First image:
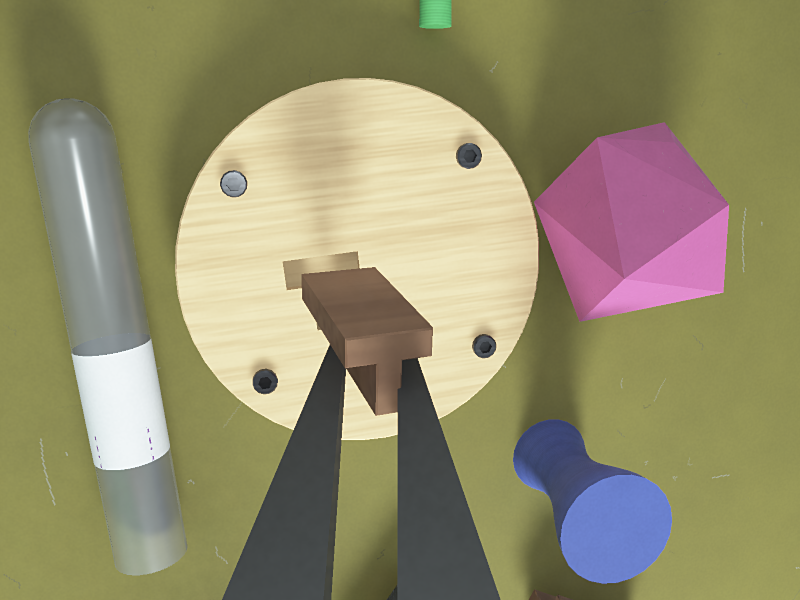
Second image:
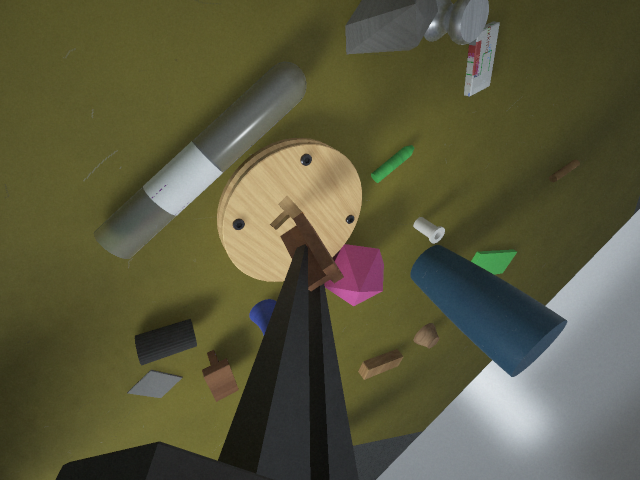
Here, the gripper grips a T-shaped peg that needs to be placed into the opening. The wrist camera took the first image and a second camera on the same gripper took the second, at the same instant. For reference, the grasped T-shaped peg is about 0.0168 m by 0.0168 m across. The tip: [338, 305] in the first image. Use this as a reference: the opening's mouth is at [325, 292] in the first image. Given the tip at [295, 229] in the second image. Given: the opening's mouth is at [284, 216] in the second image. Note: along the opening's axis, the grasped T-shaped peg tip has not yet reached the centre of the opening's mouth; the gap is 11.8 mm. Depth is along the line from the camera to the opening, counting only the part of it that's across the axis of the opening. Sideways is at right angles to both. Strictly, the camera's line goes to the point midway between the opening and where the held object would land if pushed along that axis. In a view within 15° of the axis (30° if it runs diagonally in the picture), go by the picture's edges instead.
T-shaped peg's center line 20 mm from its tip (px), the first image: [364, 341]
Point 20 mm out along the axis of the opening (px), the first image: [333, 312]
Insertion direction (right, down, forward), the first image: [-0.19, -0.22, 0.96]
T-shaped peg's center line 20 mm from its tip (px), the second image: [310, 256]
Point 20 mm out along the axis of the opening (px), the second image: [301, 234]
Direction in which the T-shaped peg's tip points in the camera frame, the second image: [-0.43, -0.70, 0.57]
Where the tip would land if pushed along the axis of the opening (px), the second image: [285, 218]
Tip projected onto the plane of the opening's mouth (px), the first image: [333, 294]

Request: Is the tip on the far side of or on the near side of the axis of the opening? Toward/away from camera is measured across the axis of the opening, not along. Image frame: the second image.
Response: Far side

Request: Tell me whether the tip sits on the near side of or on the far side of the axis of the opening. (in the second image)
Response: Far side

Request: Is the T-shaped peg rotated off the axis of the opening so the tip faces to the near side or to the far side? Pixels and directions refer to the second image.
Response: Near side

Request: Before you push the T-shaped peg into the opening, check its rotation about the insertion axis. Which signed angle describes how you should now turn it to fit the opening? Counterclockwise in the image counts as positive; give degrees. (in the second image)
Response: +5°

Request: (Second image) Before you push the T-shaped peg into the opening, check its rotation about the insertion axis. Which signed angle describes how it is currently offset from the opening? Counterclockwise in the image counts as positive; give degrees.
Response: -5°

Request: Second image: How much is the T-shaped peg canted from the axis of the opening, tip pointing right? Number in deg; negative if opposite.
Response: 9

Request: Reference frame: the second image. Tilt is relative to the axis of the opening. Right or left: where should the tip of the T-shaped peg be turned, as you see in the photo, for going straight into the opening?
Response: left

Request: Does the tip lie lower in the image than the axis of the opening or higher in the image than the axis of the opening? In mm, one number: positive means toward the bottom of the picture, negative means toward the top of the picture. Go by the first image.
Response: 0.4

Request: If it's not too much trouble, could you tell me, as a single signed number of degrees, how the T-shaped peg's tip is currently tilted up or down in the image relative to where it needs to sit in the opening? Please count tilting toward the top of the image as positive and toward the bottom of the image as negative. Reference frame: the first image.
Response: +9°

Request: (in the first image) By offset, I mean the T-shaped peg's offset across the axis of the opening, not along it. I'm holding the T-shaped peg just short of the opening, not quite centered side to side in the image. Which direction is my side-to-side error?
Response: Rightward.

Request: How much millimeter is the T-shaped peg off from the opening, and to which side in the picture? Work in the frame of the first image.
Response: 2.0 mm to the right
